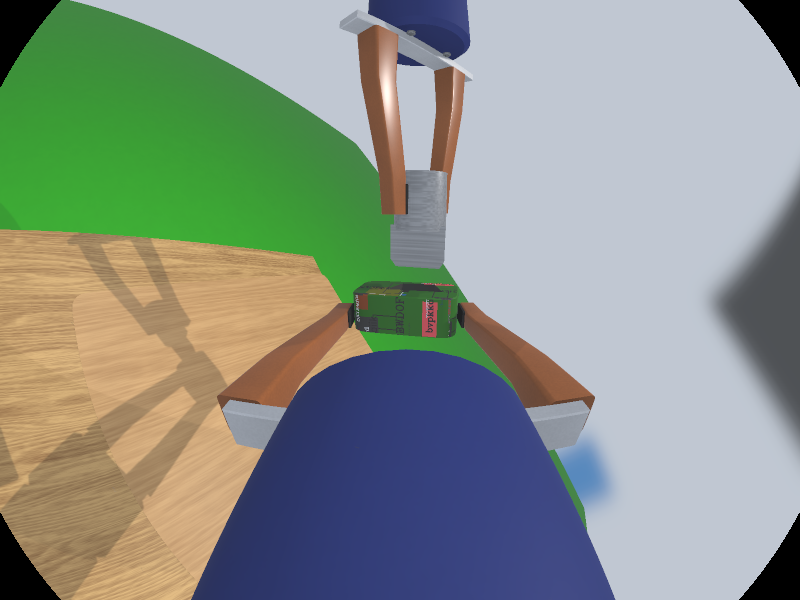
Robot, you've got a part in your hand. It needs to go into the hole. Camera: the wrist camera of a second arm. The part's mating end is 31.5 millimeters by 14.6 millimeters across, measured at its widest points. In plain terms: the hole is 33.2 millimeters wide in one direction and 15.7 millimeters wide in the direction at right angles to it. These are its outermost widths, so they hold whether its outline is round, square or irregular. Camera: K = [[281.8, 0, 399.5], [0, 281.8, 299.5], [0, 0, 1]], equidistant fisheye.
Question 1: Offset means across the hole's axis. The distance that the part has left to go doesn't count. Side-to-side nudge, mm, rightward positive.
-1 mm

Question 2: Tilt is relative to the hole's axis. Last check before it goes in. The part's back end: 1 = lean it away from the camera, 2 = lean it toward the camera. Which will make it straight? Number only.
1

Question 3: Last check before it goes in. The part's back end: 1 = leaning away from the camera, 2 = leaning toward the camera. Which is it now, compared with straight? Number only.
2

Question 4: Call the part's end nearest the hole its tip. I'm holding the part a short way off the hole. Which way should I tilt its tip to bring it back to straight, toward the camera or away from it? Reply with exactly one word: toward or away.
toward
